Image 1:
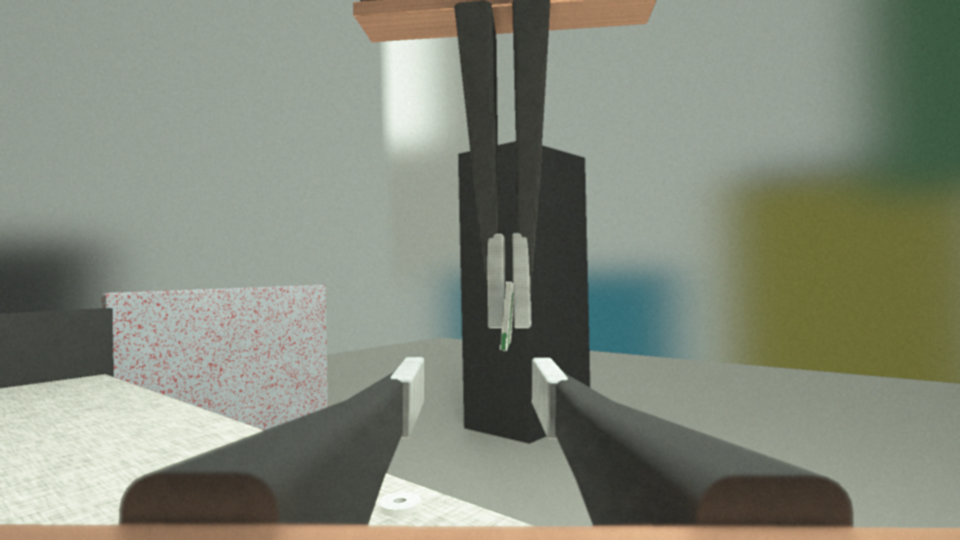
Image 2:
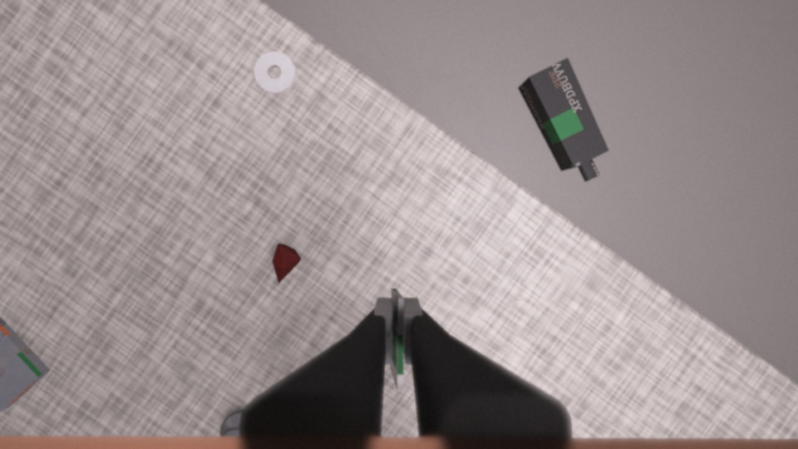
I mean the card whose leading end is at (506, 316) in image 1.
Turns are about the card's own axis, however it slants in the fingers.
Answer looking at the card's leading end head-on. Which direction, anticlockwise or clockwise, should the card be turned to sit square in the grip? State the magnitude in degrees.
Anticlockwise, 6.2 degrees
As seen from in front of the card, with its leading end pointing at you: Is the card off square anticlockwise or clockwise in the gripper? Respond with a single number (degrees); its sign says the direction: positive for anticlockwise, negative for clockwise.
-6.2
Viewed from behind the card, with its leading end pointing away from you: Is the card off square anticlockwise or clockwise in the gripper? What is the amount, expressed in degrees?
Anticlockwise, 6.2 degrees
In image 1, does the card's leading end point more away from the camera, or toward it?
Toward
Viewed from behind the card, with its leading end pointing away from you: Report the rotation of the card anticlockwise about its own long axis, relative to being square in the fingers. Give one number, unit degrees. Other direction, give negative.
6.2
